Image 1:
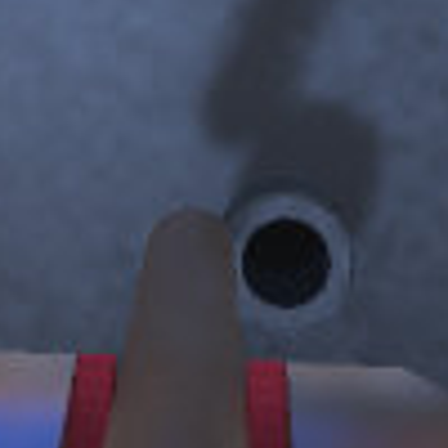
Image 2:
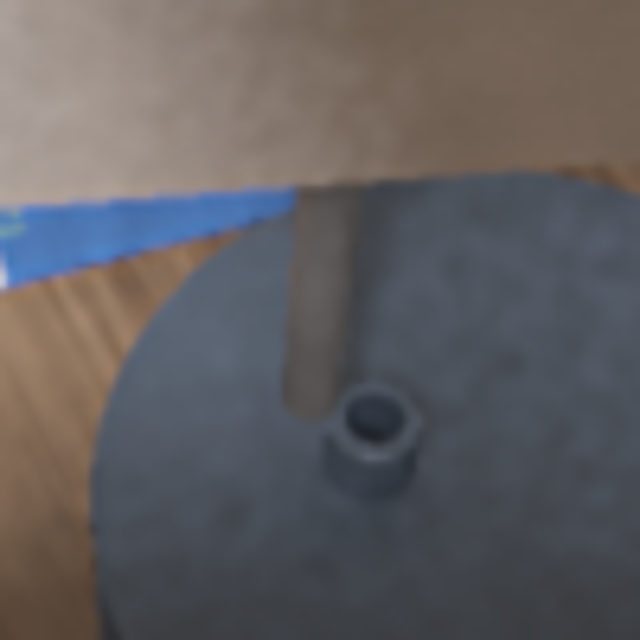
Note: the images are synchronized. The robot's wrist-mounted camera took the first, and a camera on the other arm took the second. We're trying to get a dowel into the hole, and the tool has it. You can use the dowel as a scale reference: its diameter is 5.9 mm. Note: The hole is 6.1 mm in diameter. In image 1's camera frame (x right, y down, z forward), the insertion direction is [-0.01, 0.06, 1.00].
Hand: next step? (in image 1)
Shift the dowel 6.5 mm right and 1.2 mm down in the image. Then guide it straight in.
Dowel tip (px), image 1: (190, 252)
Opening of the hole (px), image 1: (286, 263)
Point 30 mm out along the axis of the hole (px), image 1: (304, 342)
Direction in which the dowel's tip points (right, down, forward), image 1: [-0.01, 0.06, 1.00]
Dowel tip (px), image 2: (310, 396)
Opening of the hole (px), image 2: (374, 418)
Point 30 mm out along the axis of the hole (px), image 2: (399, 233)
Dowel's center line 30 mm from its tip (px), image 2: (327, 205)
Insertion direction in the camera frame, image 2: [0.05, 0.56, 0.83]
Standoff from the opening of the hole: 3.4 mm
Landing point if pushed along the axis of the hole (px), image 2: (309, 415)
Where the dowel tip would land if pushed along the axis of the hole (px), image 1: (190, 245)
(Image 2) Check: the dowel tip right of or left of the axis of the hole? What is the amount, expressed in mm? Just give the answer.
Left, 6.6 mm
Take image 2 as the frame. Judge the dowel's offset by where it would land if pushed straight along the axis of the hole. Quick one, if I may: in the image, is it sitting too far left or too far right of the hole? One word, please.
left
